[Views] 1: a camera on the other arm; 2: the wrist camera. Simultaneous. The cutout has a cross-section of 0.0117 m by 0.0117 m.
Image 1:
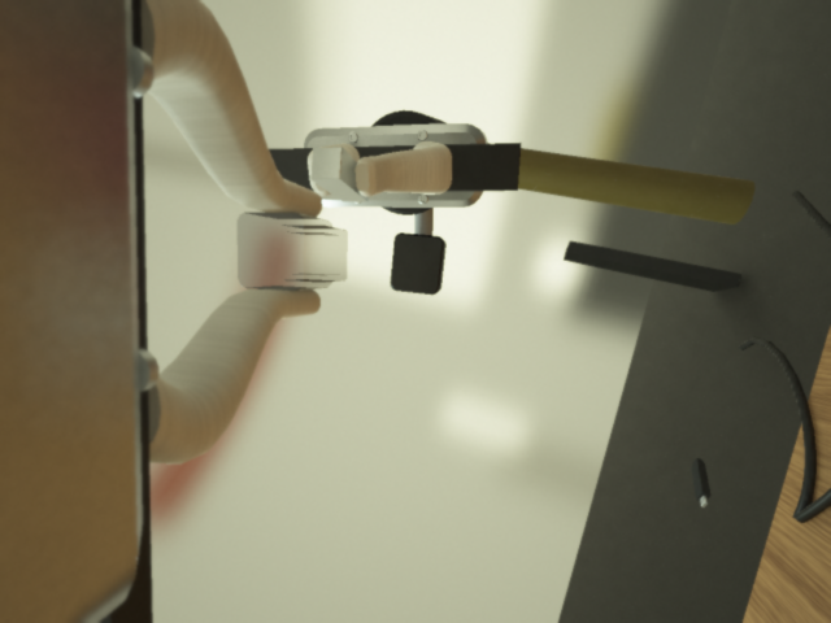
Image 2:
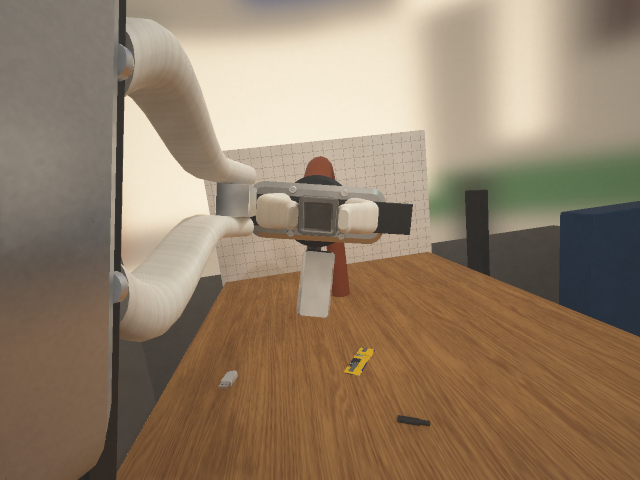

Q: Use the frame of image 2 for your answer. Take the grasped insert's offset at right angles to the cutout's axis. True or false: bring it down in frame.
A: True
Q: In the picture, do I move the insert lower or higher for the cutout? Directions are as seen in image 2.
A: Move it lower in the picture.
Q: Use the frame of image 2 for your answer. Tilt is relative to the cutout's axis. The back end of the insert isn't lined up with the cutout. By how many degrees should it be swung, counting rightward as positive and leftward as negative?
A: -8°
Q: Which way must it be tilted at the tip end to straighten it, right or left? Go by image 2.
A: right
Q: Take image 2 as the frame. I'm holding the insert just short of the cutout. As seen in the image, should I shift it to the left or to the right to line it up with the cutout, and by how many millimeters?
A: To the right, 29.0 mm
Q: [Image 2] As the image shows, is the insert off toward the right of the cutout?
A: No
